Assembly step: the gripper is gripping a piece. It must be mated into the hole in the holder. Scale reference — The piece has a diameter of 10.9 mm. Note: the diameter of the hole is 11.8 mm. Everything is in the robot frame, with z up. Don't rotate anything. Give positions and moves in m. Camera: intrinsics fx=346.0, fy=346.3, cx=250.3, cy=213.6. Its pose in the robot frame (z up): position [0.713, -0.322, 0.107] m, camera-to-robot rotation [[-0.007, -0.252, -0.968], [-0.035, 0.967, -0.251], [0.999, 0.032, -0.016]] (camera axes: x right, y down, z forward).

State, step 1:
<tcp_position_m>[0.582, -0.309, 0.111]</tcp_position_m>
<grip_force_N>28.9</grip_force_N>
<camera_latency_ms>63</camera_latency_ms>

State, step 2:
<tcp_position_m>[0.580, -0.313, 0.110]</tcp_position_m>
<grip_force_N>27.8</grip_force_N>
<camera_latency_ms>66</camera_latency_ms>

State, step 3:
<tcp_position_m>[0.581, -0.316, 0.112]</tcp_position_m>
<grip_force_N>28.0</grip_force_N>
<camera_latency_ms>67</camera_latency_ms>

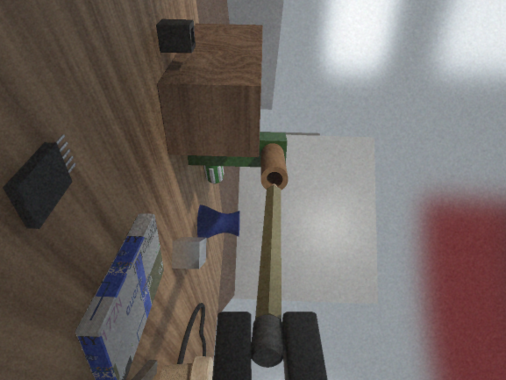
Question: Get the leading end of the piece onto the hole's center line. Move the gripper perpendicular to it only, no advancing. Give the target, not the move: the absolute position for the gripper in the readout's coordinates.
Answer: [0.582, -0.317, 0.112]
